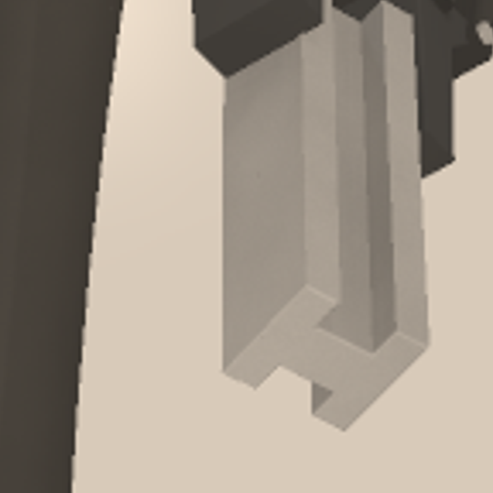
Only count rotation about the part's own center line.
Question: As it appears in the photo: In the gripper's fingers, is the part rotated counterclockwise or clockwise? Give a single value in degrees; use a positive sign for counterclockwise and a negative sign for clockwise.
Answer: 19

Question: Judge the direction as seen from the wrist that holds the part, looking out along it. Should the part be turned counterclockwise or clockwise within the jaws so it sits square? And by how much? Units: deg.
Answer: 19° counterclockwise

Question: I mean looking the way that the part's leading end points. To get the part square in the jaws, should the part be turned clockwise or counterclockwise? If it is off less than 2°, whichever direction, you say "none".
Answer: Counterclockwise
